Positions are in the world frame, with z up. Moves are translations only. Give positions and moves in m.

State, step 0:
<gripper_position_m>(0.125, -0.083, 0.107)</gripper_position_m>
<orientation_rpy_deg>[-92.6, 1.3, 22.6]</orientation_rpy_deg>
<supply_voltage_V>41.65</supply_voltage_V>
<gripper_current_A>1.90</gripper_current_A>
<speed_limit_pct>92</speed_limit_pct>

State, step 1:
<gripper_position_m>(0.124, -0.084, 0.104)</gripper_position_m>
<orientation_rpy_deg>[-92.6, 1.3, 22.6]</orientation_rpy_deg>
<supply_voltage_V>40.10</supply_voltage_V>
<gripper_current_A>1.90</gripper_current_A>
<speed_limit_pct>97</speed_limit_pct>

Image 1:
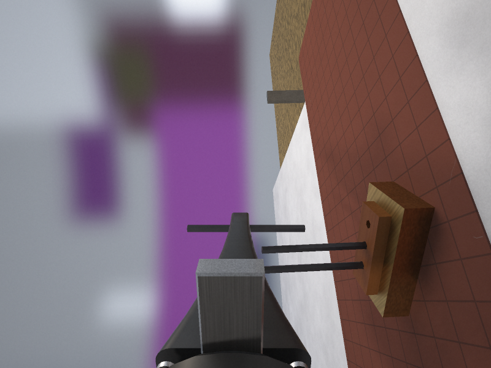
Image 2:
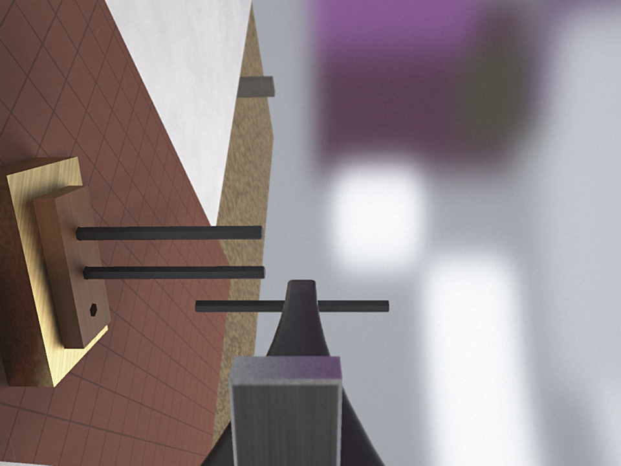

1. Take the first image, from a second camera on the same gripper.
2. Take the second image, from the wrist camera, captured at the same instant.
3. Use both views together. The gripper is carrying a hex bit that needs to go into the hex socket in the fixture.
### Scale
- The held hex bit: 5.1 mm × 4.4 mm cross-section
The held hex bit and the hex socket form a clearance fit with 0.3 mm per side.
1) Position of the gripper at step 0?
(0.125, -0.083, 0.107)

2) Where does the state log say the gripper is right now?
(0.124, -0.084, 0.104)
